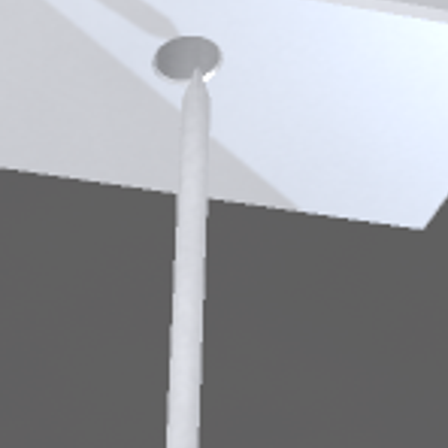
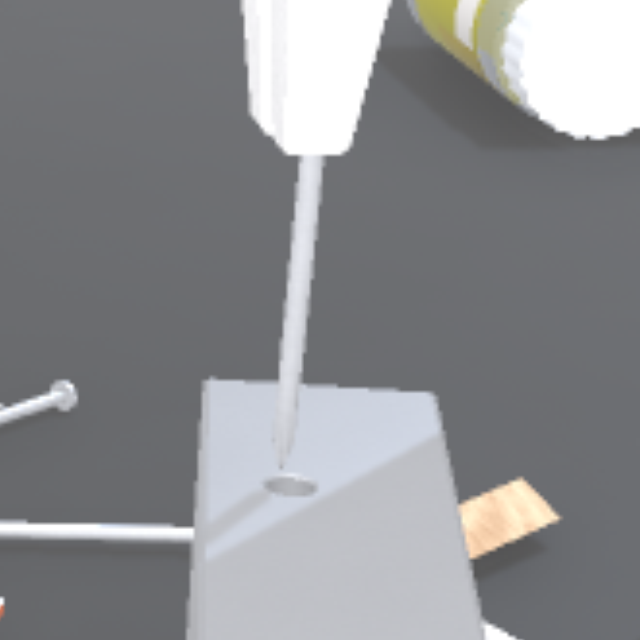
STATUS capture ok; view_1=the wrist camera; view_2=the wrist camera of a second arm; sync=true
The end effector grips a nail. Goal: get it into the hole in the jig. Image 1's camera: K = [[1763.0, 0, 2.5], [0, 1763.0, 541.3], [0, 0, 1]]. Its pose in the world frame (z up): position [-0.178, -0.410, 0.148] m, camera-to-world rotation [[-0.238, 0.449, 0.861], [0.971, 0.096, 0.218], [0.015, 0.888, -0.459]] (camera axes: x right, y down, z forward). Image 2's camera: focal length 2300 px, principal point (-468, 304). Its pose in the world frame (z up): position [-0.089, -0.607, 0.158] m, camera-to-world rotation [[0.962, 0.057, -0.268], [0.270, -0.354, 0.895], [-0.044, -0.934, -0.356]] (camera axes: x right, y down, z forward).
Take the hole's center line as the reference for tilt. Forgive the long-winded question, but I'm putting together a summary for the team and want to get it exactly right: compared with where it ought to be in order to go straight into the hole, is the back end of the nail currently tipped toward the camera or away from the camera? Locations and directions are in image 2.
Toward

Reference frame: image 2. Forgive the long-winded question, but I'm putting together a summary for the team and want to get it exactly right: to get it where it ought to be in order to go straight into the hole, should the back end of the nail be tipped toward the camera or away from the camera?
Away

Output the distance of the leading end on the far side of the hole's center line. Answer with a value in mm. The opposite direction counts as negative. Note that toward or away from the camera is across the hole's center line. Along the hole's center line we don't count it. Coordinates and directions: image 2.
0
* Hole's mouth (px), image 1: (187, 61)
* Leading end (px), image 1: (197, 68)
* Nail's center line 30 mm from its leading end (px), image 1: (184, 379)
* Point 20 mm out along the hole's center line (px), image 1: (204, 260)
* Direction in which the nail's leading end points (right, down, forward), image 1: [0.08, -0.88, 0.47]
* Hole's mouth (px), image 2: (290, 485)
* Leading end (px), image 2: (280, 468)
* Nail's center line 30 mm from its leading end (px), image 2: (305, 217)
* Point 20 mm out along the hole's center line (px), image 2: (304, 313)
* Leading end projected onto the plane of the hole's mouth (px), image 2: (279, 482)
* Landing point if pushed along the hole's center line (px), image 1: (196, 52)
